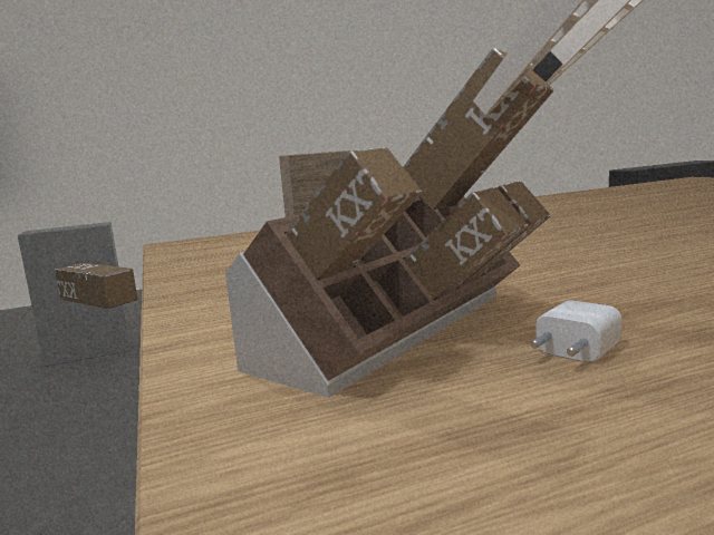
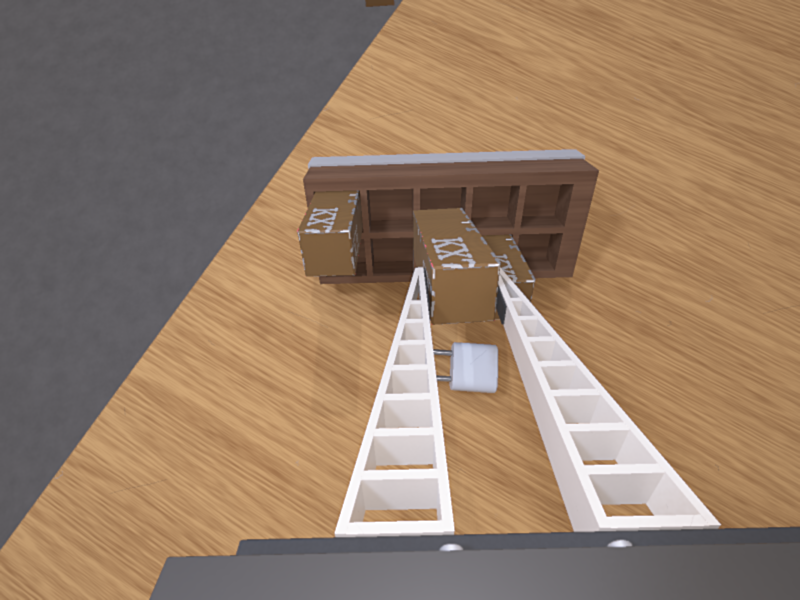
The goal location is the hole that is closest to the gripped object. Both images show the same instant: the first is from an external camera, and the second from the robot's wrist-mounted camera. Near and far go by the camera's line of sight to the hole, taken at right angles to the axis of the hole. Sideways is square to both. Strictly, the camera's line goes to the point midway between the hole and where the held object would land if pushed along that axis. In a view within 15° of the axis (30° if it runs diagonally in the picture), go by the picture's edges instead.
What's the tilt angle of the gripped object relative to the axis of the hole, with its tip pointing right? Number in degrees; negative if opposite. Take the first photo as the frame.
4
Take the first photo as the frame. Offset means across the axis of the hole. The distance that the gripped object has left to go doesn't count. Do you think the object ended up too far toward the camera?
Yes
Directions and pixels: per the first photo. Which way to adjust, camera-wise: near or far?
Far.
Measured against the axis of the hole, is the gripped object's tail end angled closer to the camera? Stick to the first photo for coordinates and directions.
No
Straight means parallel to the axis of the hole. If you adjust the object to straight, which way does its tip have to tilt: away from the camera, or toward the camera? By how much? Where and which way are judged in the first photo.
Away from the camera, 5 degrees
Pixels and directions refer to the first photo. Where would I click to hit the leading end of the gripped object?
[426, 191]
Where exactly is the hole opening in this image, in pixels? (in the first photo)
[397, 227]
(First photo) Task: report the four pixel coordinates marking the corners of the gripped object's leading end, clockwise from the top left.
[398, 176], [422, 173], [453, 205], [430, 209]
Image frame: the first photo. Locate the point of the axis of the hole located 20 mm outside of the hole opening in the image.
[417, 206]
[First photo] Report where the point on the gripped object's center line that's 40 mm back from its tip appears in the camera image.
[472, 133]
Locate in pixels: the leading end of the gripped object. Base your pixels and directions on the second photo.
[436, 232]
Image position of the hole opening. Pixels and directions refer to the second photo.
[442, 210]
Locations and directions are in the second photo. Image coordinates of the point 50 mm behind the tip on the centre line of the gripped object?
[452, 267]
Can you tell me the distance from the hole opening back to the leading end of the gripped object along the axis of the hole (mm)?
34.0 mm
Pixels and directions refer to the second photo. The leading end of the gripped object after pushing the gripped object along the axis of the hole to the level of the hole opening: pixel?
[432, 210]
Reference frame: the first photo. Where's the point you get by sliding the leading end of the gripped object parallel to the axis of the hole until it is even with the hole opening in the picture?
[390, 229]
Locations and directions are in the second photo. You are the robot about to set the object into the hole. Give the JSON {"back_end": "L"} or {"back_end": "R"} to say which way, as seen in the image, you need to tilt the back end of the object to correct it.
{"back_end": "L"}
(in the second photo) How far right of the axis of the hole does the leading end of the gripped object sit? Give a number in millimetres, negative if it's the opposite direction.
-6.3
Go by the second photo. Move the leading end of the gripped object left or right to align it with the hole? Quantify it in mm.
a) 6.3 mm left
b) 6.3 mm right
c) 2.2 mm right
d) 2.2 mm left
b
